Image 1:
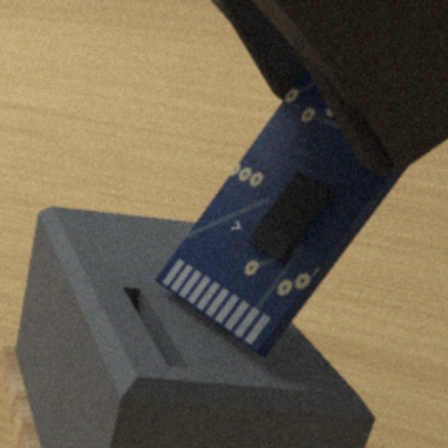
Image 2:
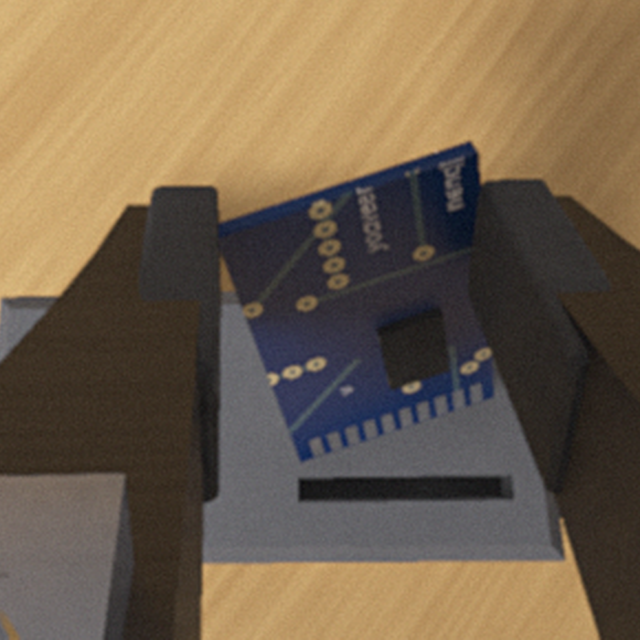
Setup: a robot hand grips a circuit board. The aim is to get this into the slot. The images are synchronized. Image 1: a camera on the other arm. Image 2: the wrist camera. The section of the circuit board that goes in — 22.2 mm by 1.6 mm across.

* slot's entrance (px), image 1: (152, 324)
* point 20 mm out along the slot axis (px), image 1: (191, 160)
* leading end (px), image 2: (395, 424)
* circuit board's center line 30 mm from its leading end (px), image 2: (358, 253)
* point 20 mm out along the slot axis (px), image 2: (430, 504)
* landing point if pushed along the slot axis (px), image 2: (394, 424)
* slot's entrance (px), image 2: (404, 488)
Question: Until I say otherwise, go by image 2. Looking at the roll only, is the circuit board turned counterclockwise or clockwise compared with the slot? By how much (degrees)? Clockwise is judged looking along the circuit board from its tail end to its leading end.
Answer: counterclockwise, 16°
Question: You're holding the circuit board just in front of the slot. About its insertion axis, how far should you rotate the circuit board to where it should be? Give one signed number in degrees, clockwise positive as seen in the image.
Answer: +16°
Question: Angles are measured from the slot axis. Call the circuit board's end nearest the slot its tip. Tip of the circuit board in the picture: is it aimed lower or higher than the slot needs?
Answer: lower
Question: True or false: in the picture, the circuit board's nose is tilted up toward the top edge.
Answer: False
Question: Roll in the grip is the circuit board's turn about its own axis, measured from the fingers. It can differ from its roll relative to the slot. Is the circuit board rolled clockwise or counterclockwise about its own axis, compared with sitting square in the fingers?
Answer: counterclockwise
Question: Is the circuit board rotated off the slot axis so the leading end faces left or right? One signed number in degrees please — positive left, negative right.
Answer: -9
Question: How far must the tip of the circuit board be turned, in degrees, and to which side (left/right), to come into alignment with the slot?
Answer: 9 degrees, left
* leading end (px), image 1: (205, 316)
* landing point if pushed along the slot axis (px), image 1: (202, 326)
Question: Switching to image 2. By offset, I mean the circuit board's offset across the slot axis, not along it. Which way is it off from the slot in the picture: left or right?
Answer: Left
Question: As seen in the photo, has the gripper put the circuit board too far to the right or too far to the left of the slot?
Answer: It has put it too far to the left.
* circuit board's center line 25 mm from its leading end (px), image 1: (333, 141)
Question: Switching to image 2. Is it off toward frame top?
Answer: Yes
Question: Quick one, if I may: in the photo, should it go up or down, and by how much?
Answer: Down, 6.5 mm
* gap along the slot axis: 1.3 mm
